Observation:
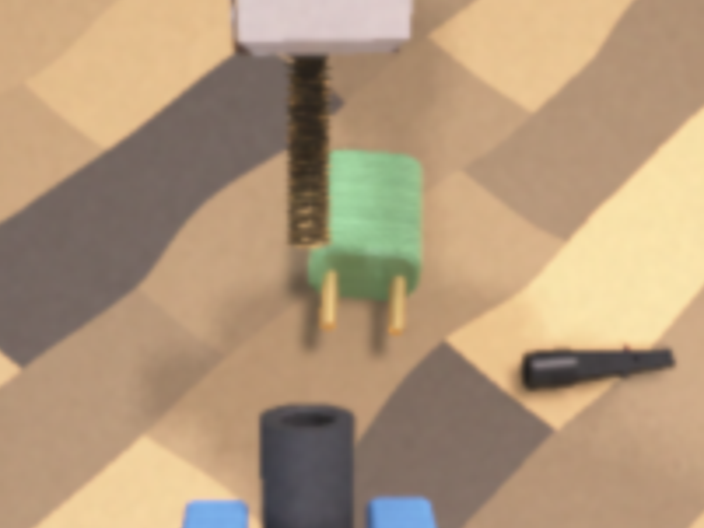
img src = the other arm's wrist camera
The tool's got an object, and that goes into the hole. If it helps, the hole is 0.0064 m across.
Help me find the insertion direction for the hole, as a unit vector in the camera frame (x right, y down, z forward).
[0.02, 0.92, 0.40]

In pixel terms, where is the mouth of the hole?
(306, 417)

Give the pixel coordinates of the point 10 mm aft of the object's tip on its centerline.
(308, 147)

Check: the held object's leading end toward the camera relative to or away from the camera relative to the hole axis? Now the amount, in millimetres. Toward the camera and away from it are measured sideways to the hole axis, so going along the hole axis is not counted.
1.5 mm toward

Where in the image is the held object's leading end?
(308, 244)

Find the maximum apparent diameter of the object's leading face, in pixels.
44

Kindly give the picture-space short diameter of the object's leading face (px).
8

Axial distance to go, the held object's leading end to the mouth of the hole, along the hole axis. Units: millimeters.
19.9 mm

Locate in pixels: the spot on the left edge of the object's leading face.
(286, 244)

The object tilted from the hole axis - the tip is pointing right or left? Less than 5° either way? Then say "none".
none

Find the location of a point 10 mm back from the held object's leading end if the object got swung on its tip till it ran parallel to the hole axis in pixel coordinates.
(308, 147)
